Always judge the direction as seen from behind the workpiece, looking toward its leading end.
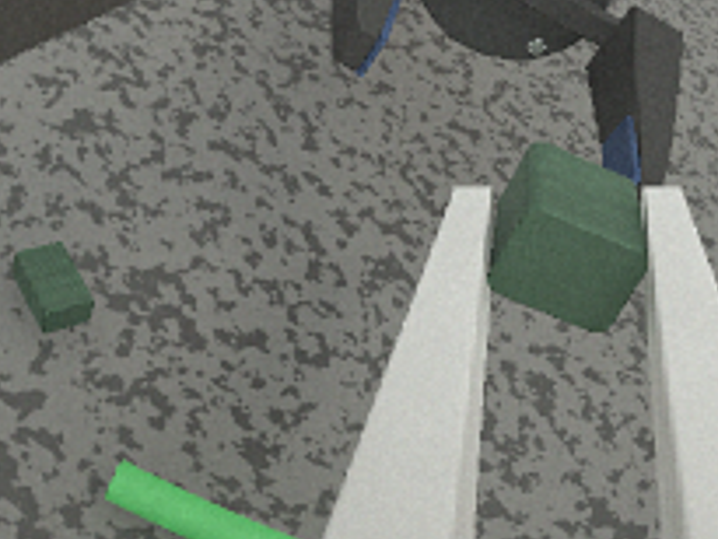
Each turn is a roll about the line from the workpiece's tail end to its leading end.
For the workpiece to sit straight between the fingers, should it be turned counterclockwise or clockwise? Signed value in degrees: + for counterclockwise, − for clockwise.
27
